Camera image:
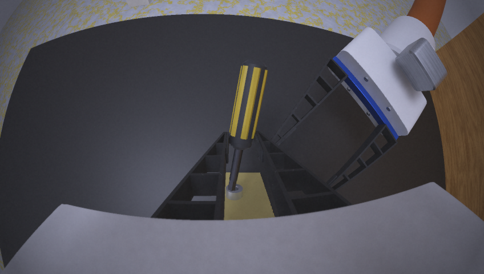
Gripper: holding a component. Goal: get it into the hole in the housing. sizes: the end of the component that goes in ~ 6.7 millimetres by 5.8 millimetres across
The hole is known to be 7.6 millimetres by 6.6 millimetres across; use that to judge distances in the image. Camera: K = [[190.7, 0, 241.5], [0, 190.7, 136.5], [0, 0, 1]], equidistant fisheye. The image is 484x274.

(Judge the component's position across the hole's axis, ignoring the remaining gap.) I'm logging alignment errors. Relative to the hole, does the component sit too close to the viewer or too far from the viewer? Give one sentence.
It sits too close to the viewer.
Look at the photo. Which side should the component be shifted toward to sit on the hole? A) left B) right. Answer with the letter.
B
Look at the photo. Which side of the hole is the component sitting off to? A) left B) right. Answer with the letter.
A
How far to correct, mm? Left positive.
-2.7 mm
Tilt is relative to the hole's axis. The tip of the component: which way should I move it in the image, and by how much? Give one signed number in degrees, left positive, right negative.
-7°
